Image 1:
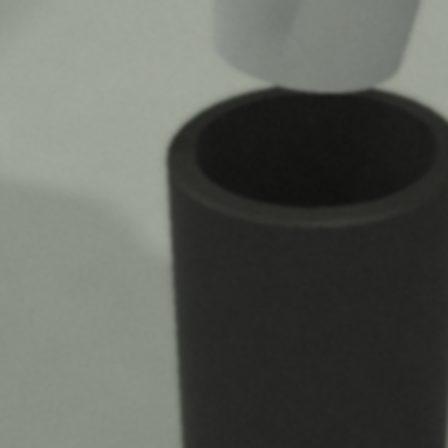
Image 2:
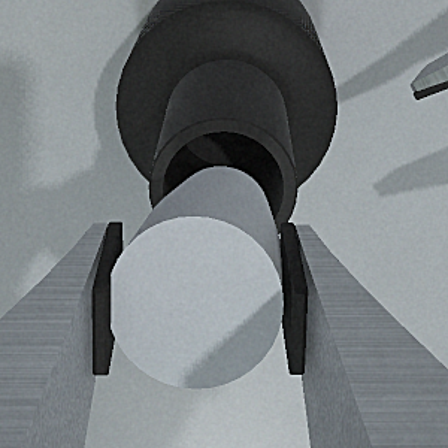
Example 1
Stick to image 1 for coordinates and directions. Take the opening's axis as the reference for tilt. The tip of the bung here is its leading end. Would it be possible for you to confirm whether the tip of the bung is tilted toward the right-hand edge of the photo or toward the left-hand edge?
It is tilted toward the left-hand edge.
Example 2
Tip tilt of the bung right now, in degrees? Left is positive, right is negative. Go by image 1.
+8.1°
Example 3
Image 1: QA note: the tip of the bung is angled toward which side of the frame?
Left
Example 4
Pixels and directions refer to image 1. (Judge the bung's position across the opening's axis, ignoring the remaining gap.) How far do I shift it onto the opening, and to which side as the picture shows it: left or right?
0.8 mm to the right
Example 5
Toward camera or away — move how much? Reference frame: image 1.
0.6 mm toward the camera.
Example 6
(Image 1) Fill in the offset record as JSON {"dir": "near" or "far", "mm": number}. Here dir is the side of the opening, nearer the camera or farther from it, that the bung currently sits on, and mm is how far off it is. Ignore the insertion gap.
{"dir": "far", "mm": 0.6}
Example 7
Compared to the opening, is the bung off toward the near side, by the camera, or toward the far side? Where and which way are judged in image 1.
Toward the far side, 0.6 mm.
